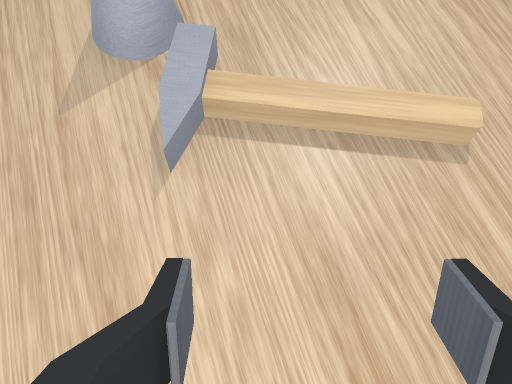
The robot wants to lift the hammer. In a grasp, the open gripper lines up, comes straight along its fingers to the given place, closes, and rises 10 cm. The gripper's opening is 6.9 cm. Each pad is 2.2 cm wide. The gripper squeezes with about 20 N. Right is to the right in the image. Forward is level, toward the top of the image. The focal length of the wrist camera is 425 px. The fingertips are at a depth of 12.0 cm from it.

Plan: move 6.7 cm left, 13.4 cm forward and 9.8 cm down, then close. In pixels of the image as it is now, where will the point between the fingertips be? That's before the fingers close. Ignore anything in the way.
(173, 117)

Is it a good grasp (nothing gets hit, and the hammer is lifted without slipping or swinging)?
No.

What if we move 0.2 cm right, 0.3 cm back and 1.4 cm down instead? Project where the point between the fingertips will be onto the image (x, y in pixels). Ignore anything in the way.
(317, 310)

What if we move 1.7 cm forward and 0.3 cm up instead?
(313, 231)
